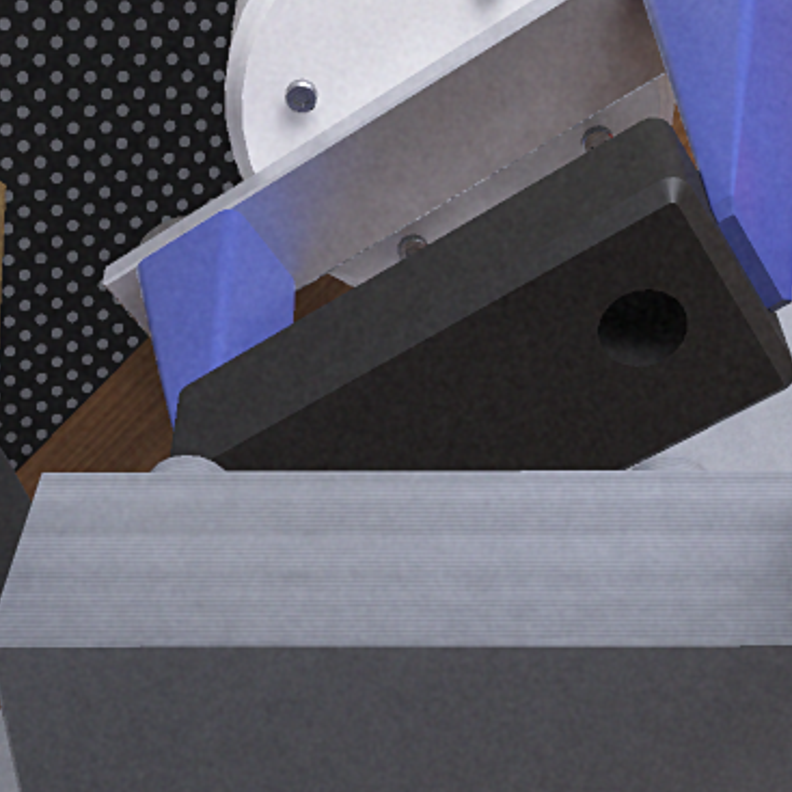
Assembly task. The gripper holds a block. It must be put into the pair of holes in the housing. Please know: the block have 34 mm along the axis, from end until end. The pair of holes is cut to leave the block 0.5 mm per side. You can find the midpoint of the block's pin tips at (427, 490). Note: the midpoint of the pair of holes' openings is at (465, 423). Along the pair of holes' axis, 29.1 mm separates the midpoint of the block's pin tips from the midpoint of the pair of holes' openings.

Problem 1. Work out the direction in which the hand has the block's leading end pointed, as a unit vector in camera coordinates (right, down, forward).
[0.01, -0.61, 0.79]
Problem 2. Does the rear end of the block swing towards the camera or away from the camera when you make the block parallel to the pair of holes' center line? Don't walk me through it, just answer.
away
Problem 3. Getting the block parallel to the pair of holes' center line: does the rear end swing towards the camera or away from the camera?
away
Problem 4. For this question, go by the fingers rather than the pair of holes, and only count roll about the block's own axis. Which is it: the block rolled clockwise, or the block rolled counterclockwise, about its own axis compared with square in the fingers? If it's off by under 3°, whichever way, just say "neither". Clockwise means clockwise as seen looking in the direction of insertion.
neither
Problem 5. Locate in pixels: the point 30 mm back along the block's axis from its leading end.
(428, 694)
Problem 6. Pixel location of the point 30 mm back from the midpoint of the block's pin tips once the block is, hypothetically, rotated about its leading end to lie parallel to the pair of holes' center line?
(439, 712)
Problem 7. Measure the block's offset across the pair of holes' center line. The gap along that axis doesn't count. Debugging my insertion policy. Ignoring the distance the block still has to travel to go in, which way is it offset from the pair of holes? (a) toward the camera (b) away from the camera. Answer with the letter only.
a
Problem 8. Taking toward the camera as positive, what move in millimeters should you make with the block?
-13.2 mm
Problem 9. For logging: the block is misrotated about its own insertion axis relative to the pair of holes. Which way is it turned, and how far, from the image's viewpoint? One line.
clockwise 32 degrees
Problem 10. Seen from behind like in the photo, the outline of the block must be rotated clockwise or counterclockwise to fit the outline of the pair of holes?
counterclockwise
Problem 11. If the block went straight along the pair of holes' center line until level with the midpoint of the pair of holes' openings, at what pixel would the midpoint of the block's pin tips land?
(419, 327)
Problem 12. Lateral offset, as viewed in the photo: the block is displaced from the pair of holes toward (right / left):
Left
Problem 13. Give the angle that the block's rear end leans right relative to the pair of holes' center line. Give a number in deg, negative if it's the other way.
-1
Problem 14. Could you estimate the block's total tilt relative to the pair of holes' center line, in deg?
4°
